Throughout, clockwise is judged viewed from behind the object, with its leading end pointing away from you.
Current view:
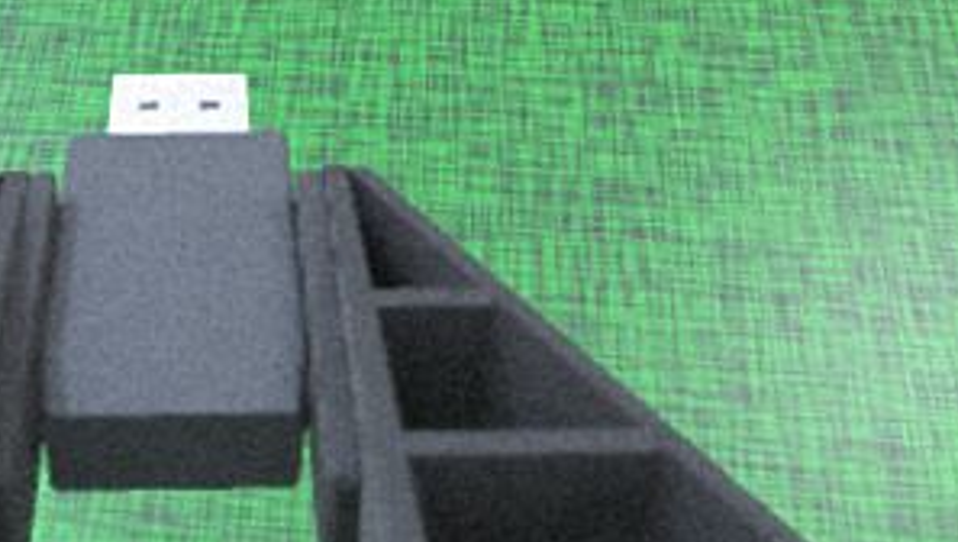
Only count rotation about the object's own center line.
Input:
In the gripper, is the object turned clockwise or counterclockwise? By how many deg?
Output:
0.0°
